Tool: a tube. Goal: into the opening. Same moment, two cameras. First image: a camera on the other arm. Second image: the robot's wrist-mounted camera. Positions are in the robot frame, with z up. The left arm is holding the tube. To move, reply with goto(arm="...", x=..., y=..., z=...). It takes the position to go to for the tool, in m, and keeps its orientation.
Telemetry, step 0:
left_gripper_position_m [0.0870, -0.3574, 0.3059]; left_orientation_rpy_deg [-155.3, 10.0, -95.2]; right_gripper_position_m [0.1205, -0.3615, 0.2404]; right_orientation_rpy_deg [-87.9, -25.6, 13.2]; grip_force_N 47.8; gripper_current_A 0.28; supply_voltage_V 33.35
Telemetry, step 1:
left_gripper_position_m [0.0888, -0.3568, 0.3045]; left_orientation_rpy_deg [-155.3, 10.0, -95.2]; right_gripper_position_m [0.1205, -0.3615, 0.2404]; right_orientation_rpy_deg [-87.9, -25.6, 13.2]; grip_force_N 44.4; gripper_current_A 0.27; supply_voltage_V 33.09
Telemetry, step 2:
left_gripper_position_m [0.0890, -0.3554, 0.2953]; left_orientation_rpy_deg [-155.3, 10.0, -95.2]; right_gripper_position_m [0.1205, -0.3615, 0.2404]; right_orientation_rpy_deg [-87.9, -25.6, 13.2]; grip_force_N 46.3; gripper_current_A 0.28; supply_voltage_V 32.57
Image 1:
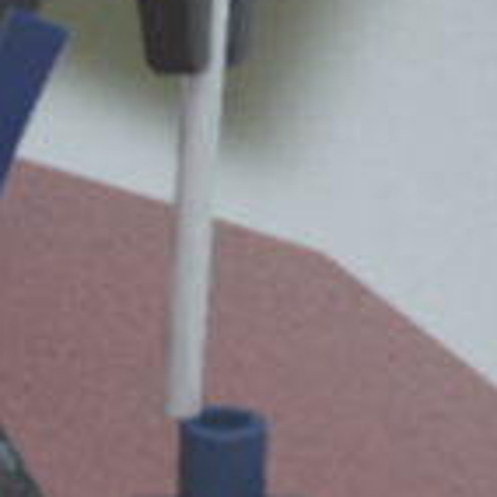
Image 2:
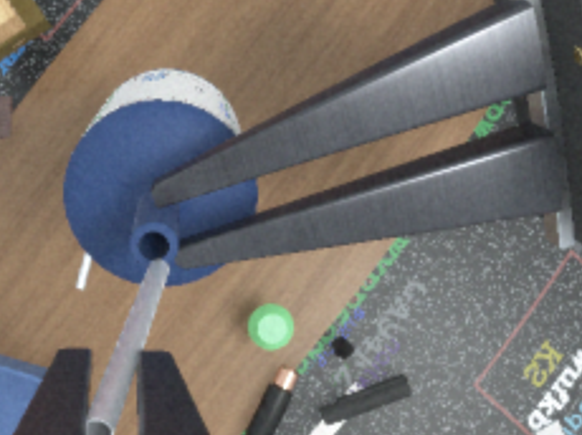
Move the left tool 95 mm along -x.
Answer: goto(arm="left", x=-0.0060, y=-0.3554, z=0.2953)

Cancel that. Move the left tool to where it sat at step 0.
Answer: goto(arm="left", x=0.0870, y=-0.3574, z=0.3059)
